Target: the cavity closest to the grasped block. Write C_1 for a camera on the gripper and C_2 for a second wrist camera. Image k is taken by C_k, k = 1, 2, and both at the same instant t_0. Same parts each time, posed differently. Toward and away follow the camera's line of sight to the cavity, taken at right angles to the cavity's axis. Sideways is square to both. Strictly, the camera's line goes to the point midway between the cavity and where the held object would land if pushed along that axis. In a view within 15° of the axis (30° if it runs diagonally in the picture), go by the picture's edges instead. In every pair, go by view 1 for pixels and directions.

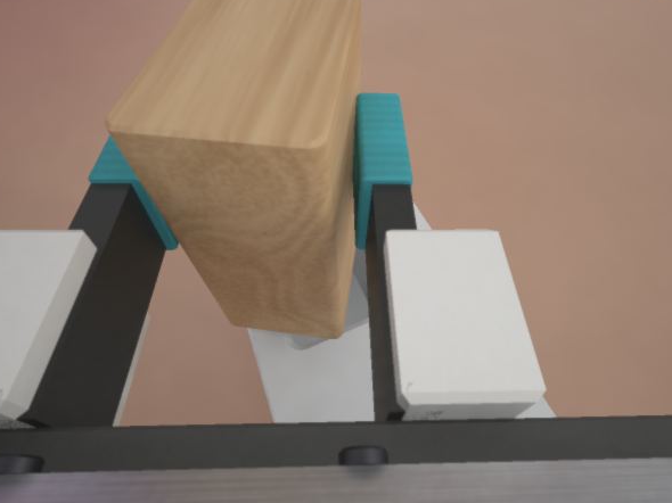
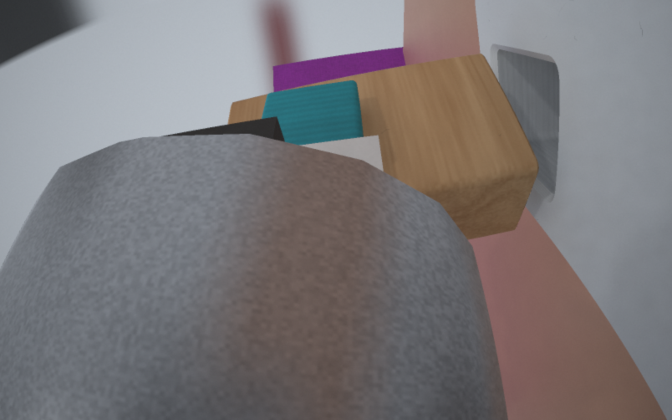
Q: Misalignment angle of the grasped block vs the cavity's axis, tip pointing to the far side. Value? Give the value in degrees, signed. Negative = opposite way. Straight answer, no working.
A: 1

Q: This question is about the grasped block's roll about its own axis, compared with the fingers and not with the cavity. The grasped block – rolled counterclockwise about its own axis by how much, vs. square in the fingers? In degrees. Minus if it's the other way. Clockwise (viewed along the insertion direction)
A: -9

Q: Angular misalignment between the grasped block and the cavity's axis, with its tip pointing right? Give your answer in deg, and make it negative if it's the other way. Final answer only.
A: 3

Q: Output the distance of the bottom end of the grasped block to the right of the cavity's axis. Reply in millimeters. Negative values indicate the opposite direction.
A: -6.7

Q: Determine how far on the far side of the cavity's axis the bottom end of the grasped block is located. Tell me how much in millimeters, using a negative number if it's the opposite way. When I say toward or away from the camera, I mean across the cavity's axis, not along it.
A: -3.3

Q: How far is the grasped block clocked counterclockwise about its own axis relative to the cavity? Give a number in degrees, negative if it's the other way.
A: -32
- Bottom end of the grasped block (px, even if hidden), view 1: [300, 261]
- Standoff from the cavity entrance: 6.4 mm

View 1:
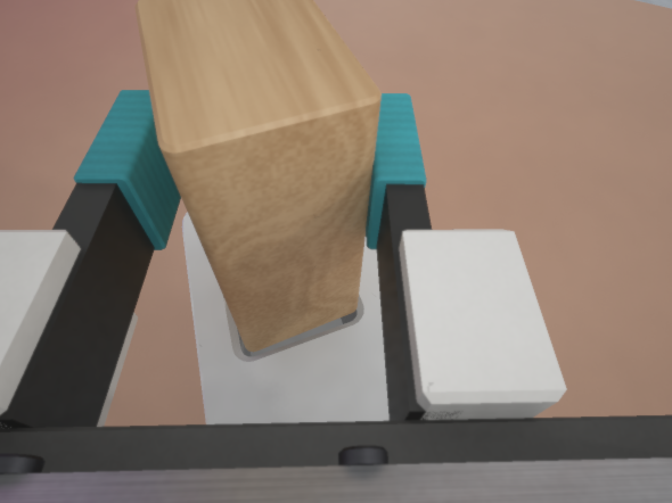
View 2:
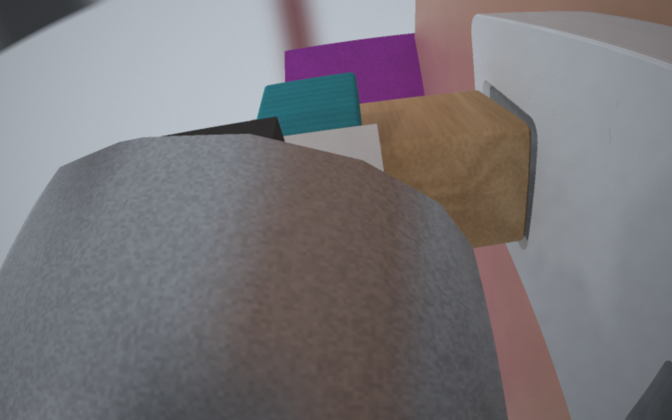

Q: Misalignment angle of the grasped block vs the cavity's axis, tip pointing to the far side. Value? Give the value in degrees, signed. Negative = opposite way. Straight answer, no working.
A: 3

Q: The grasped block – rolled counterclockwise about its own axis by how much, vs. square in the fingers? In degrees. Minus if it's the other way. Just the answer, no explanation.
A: 22

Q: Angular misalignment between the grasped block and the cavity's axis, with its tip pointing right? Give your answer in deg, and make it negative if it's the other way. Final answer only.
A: 0

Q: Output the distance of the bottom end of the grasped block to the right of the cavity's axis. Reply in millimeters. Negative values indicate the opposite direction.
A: 0.0

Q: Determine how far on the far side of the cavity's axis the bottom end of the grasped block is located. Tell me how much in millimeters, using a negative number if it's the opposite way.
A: 0.0

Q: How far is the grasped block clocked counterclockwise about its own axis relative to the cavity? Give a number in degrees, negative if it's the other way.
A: 2
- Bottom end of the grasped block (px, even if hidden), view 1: [282, 265]
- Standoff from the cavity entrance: 1.2 mm

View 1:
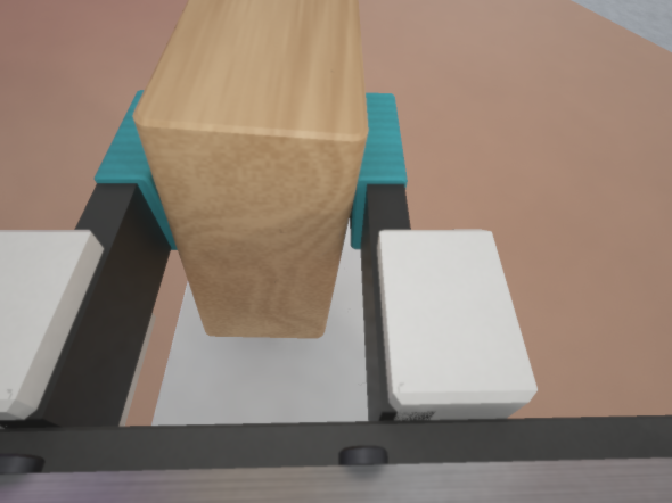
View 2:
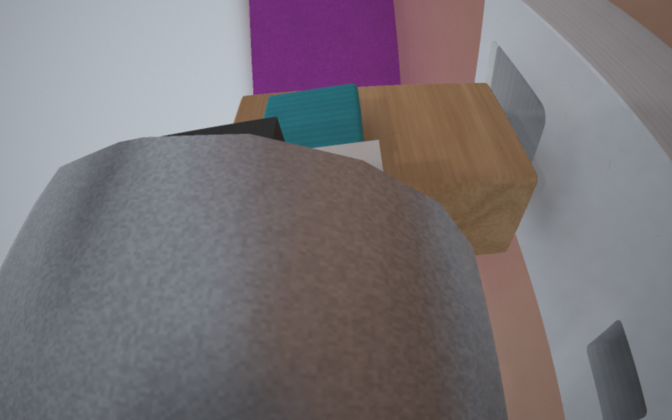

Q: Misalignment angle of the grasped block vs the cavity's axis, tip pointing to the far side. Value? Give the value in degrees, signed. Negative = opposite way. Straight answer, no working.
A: 0

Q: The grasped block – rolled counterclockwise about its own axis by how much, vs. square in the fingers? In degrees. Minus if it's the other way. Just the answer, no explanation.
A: 0

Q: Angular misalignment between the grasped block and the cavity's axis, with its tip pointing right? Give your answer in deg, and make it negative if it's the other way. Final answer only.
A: 0

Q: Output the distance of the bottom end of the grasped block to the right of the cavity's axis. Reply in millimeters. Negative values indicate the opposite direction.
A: -3.2

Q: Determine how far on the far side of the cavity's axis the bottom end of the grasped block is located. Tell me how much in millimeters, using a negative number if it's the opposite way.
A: -23.7

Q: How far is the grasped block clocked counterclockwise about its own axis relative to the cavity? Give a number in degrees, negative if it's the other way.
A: 0
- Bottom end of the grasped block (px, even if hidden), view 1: [272, 265]
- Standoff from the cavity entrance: 11.1 mm

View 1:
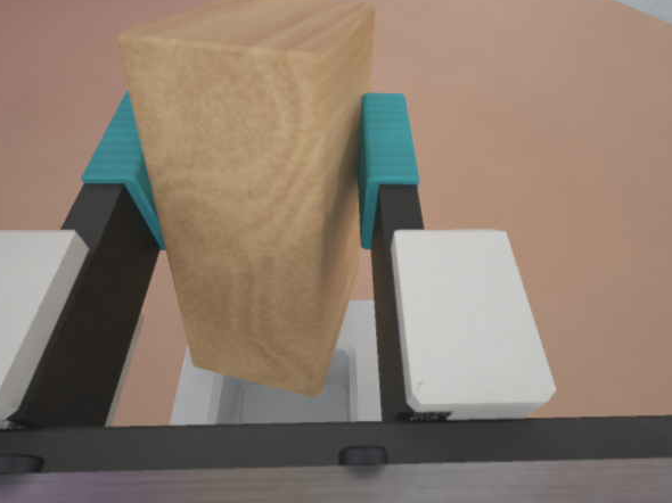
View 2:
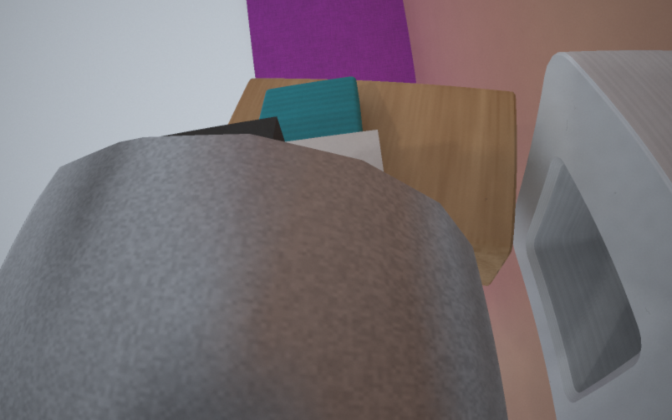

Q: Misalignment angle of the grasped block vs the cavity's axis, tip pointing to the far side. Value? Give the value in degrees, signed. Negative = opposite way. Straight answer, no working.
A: -17

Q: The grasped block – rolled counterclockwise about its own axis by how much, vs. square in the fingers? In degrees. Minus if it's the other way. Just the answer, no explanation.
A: -15

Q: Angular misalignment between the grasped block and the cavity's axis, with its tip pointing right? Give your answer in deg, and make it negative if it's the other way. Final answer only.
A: -7

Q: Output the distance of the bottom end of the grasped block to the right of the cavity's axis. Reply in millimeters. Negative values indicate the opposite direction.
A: 9.7

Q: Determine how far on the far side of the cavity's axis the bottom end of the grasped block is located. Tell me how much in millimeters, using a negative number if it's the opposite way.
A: 29.0

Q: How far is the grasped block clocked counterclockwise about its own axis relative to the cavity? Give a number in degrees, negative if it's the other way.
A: -15
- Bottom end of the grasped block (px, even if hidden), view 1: [285, 309]
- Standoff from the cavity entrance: 7.6 mm

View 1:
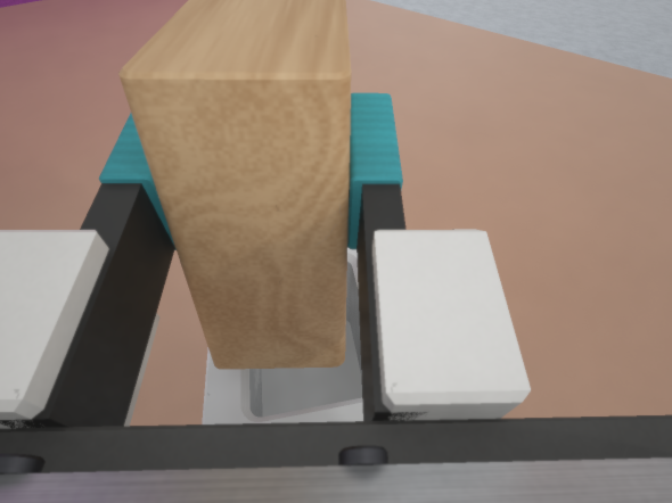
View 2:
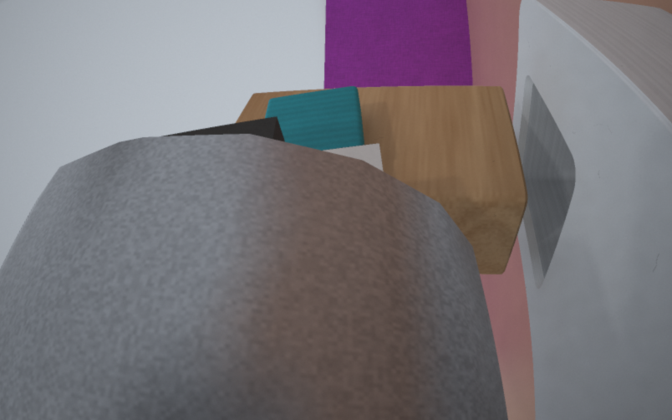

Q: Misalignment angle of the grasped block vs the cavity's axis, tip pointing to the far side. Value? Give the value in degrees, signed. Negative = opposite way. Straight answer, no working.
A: 0

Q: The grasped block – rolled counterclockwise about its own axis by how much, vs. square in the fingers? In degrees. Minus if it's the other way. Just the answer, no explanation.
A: 0

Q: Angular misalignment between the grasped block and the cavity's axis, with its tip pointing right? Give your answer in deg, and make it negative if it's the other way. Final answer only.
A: 0

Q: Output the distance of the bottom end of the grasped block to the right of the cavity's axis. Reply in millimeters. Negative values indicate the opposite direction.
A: -5.4

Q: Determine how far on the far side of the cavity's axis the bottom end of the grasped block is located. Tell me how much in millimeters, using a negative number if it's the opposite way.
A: 5.6

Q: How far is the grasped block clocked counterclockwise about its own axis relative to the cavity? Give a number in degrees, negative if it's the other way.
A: -9
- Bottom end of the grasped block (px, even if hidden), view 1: [287, 294]
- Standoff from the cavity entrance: 7.0 mm
